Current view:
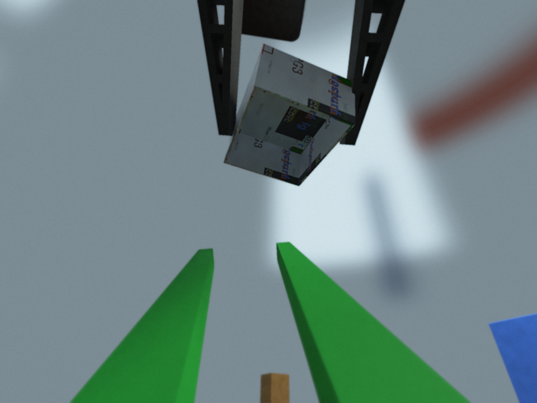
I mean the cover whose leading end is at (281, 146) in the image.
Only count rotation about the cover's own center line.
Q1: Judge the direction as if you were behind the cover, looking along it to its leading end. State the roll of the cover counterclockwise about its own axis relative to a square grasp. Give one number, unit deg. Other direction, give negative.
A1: +20
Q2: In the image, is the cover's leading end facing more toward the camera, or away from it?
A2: toward
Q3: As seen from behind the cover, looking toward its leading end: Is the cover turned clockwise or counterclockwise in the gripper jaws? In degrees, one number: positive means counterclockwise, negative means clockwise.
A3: +20
